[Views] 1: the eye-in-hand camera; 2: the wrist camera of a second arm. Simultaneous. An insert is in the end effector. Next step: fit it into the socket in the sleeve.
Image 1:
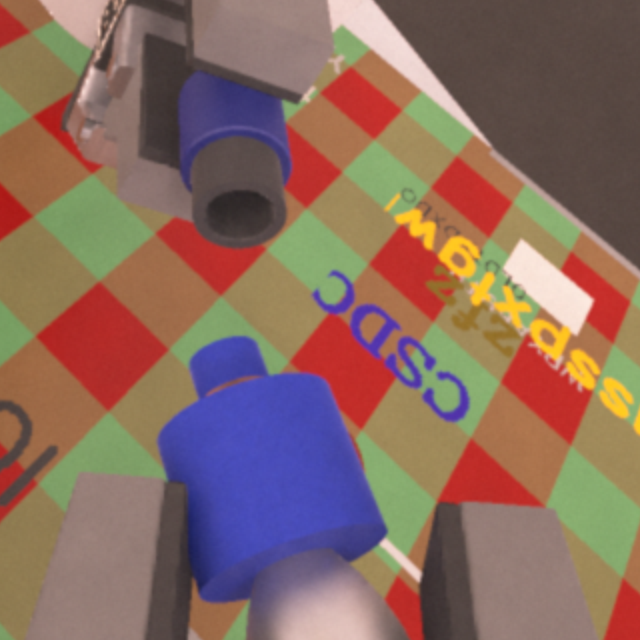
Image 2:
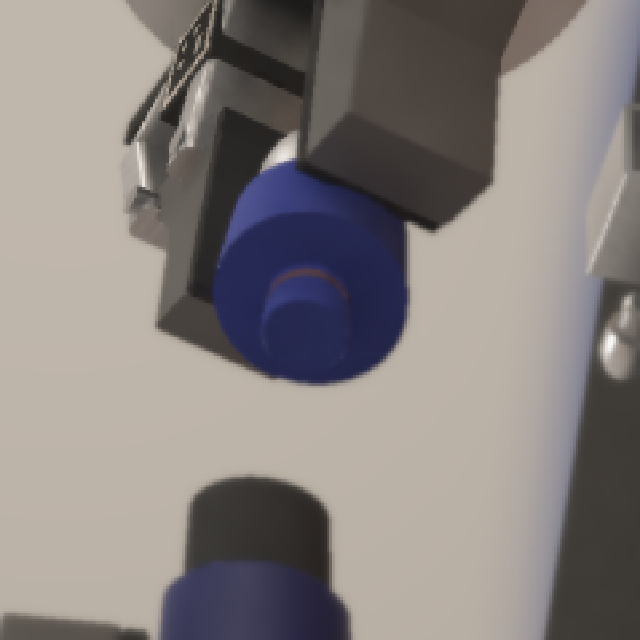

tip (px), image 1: (222, 353)
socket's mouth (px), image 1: (239, 215)
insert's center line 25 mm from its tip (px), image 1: (301, 585)
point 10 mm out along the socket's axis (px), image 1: (244, 275)
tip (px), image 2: (304, 336)
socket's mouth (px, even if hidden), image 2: (259, 518)
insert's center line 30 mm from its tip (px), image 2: (321, 212)
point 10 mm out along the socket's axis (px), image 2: (262, 424)
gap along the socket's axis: 19 mm
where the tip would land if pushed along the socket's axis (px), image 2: (302, 511)
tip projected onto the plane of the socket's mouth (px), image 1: (215, 230)
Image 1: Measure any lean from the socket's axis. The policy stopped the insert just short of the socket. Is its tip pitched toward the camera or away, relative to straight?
Its tip is pitched toward the camera.
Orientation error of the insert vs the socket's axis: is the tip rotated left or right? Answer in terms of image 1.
left
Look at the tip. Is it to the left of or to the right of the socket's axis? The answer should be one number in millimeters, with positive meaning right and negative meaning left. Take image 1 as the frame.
-3
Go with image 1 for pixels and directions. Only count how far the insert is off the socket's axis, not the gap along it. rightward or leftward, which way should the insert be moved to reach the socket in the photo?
rightward
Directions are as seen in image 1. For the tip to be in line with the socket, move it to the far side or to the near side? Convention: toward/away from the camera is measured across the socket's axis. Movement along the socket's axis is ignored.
near side
